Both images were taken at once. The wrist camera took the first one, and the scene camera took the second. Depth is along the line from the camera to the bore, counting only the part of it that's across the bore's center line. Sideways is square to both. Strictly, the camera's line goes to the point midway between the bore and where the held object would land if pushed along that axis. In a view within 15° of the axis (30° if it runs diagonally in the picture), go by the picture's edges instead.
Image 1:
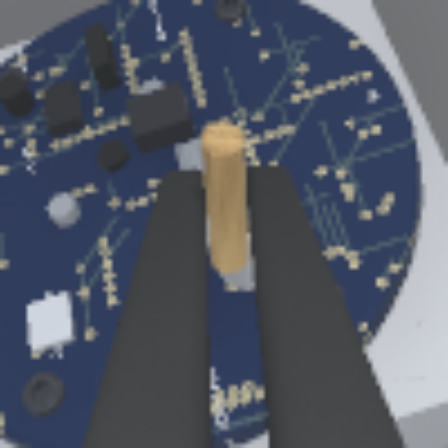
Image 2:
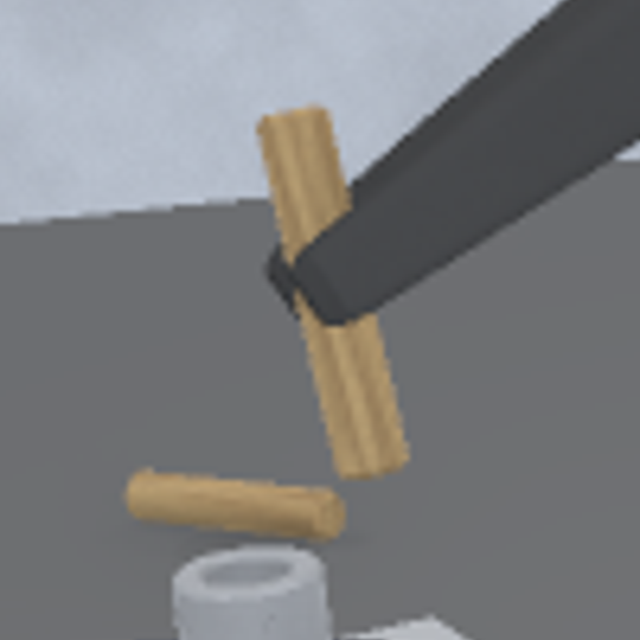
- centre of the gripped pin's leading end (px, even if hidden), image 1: (229, 258)
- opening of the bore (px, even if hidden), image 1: (231, 214)
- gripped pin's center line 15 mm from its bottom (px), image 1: (226, 196)
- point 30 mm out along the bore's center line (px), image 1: (182, 104)
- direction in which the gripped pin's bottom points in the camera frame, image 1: [0.04, 0.76, 0.65]
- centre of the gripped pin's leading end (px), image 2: (374, 474)
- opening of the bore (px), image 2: (246, 569)
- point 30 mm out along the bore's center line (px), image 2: (195, 184)
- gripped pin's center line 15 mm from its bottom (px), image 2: (330, 282)
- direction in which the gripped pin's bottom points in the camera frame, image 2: [0.21, 0.94, 0.28]
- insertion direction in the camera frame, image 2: [0.09, 0.89, 0.45]
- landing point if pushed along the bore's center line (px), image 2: (382, 544)
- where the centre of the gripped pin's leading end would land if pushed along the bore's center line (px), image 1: (238, 277)
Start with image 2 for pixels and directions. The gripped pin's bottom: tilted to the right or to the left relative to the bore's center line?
right
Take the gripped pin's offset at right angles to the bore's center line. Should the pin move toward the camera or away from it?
toward
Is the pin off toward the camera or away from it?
away
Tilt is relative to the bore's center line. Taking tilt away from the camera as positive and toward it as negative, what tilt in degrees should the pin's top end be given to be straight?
-11°
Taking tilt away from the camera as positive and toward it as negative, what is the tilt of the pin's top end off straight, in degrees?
+11°
